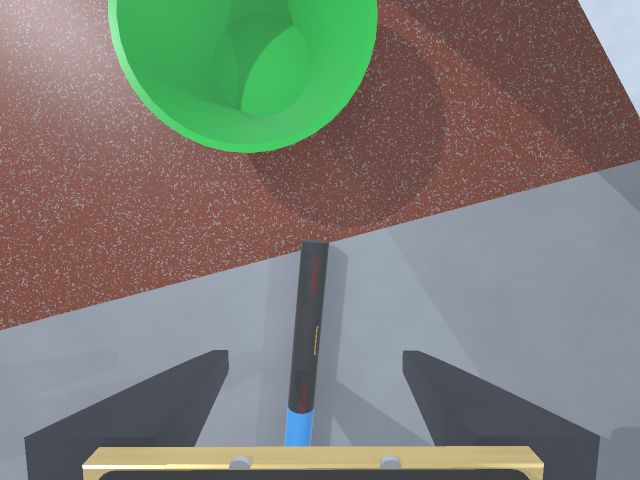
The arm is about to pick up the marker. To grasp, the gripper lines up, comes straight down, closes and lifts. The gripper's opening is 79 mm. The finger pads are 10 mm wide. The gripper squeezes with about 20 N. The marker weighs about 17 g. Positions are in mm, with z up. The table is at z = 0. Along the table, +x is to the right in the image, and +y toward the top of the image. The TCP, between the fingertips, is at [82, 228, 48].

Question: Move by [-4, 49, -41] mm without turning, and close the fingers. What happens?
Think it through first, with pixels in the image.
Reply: Open fingertips: [239, 243] and [376, 244]
Their height above the table: 7 mm
Way in: clear.
The fingers overlap it by 9 mm from their tips.
Width at the pads: 15 mm
Once gripped, the pads press on it head-on.
Weight: about 17 g
Center of mass: [305, 358], 68 mm horizontally from the middle of where it's gripped
The pads can hold that.
Answer: It's held firmly, and lifts cleanly.

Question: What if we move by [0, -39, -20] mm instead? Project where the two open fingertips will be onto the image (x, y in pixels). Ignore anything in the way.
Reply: [242, 410] and [389, 410]

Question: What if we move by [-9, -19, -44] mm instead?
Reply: [236, 353] and [365, 353]

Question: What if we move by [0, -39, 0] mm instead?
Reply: [231, 440] and [400, 440]

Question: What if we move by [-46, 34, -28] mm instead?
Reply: [155, 273] and [303, 274]

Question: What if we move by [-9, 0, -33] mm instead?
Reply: [231, 330] and [370, 331]

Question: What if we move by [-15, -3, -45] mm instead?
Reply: [227, 327] and [356, 327]
